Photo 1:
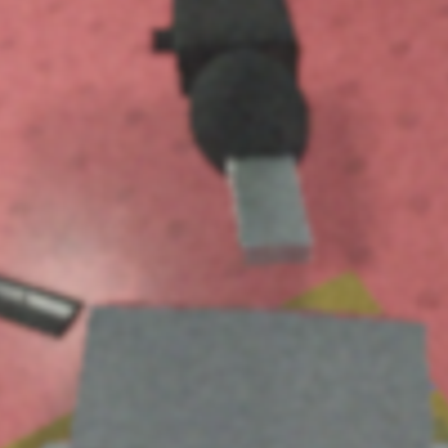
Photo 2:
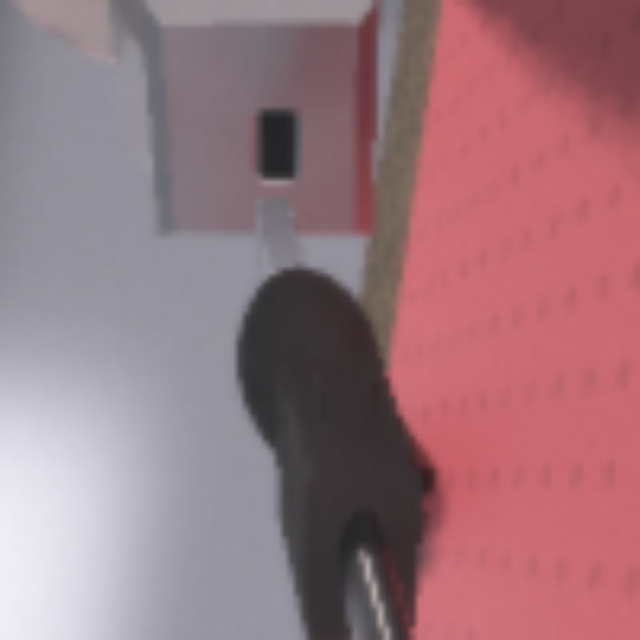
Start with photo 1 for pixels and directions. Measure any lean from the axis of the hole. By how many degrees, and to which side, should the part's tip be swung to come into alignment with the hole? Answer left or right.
8.3 degrees, left
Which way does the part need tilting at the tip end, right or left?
Left
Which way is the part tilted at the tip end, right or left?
Right
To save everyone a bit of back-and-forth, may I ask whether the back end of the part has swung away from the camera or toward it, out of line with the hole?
Away
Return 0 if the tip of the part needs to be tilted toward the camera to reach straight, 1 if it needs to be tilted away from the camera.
1
